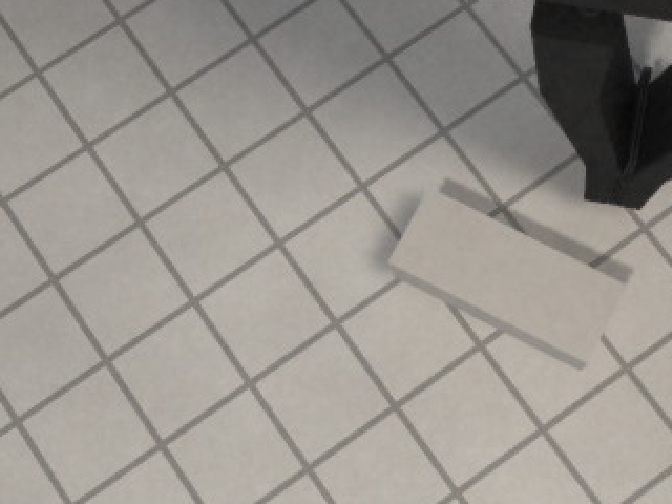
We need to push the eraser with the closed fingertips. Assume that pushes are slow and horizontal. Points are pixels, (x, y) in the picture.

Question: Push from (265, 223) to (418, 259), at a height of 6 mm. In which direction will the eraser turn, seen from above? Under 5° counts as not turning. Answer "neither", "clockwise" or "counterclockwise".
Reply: neither
